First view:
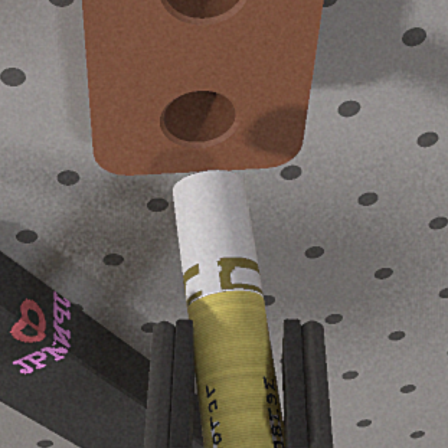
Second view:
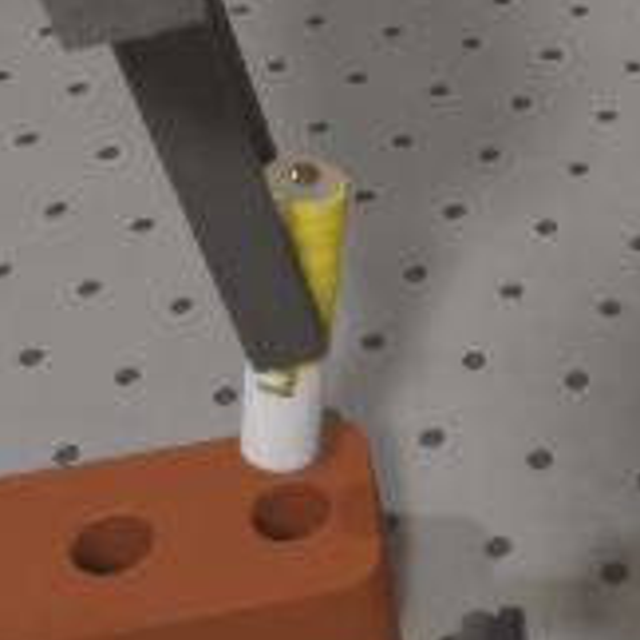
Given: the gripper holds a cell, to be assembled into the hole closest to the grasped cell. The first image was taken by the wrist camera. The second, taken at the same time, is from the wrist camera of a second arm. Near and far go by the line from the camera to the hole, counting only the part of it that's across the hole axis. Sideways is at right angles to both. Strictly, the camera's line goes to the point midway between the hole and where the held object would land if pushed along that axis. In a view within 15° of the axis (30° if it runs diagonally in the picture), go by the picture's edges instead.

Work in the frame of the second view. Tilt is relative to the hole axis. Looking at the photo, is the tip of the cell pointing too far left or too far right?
It's pointing too far left.
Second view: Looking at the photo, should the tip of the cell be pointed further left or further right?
It should be pointed further right.
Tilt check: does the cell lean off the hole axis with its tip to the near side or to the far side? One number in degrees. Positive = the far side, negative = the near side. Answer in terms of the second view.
-0.1
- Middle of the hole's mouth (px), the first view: (200, 120)
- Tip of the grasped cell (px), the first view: (208, 185)
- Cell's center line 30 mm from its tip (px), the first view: (237, 389)
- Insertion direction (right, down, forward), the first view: [-0.12, -0.72, 0.68]
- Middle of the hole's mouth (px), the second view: (290, 508)
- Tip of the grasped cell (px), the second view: (279, 446)
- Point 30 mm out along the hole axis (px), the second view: (246, 355)
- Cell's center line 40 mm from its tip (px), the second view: (301, 205)
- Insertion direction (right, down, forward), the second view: [0.01, 0.73, 0.68]
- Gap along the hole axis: 12 mm
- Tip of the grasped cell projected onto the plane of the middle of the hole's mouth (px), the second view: (297, 506)
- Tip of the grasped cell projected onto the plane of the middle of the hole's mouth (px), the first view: (200, 124)
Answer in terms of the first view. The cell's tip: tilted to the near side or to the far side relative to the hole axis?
Near side
